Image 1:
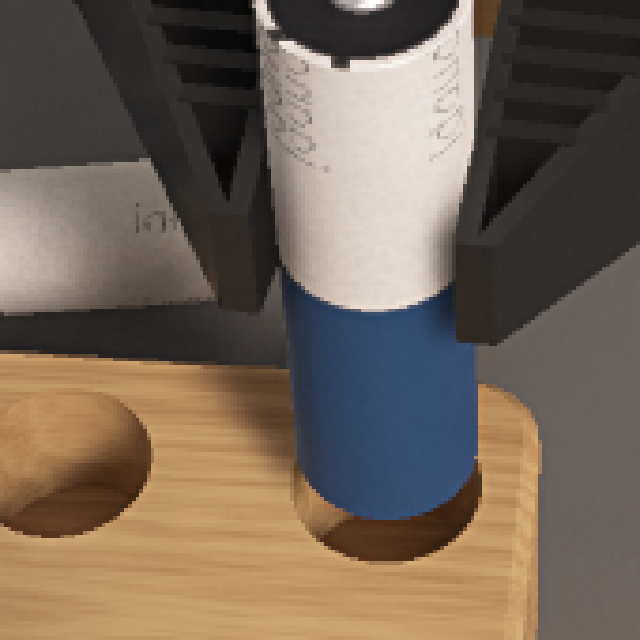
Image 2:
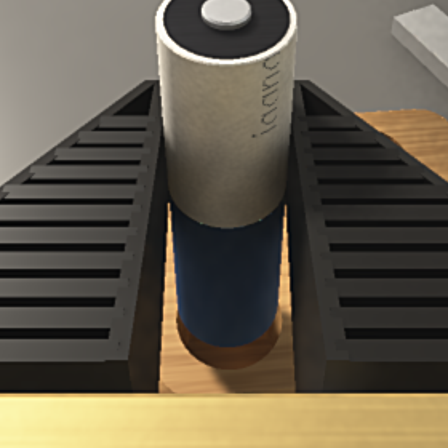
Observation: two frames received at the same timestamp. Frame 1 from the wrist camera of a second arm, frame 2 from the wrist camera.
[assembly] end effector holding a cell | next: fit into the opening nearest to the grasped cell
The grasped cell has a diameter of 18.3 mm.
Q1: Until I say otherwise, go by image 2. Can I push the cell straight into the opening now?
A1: Yes. It's lined up and straight, so guide it straight in.
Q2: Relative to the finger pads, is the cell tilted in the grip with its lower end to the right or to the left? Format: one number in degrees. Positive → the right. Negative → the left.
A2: 0
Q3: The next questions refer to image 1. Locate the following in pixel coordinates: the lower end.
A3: [387, 447]
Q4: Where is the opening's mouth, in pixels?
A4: [386, 484]
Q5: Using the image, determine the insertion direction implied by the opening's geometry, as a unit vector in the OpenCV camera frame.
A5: [0.12, 0.63, 0.77]
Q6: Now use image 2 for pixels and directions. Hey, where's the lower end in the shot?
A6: [227, 299]
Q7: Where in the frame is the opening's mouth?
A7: [229, 316]
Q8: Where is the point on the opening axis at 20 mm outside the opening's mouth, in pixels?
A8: [229, 252]
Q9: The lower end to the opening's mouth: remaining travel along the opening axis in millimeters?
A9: 6.2 mm
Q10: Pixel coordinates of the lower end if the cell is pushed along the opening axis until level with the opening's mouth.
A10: [227, 317]
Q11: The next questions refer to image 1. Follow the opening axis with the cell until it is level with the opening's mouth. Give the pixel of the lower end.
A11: [389, 483]
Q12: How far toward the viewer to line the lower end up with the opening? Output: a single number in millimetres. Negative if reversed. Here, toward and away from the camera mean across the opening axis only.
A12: 0.1
